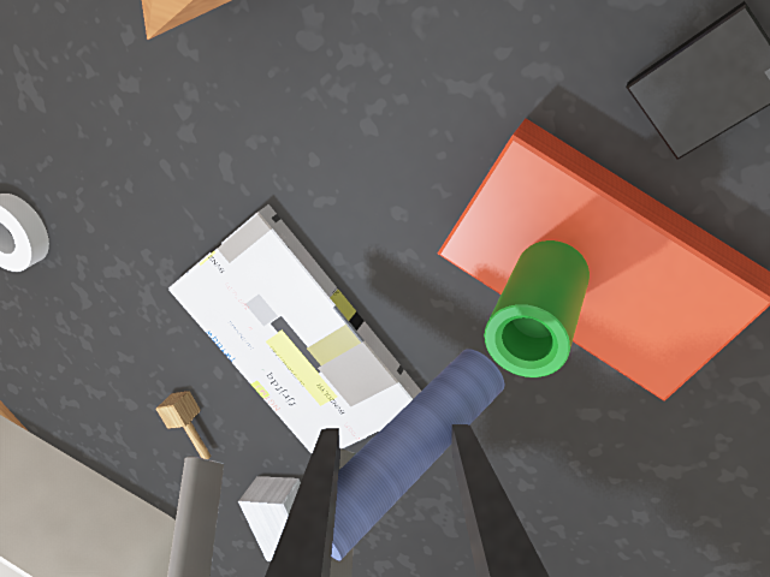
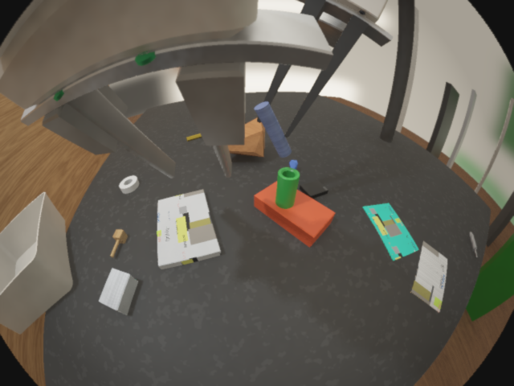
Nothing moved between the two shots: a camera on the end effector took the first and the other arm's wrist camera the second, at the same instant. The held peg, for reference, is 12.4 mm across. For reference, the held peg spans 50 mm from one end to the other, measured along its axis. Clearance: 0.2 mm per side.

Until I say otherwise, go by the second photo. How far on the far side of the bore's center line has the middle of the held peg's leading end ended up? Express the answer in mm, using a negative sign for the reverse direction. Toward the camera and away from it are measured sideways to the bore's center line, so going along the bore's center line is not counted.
4

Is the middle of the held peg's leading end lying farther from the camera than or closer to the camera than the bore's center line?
farther

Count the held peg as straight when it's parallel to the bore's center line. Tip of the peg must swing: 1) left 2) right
1

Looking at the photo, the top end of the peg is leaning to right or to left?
left

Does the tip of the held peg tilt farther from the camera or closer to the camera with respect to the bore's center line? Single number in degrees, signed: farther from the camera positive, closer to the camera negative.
12.6

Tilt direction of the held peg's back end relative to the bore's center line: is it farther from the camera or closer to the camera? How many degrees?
12.6 degrees closer
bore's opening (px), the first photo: [525, 342]
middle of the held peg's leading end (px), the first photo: [482, 371]
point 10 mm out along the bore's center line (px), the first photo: [517, 365]
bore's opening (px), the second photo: [289, 173]
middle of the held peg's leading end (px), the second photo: [285, 152]
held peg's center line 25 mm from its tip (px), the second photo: [274, 131]
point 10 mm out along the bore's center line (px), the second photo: [290, 164]
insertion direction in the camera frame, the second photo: [0.01, 0.76, 0.65]
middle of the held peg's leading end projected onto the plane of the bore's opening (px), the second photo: [283, 170]
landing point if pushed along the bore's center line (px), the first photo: [501, 327]
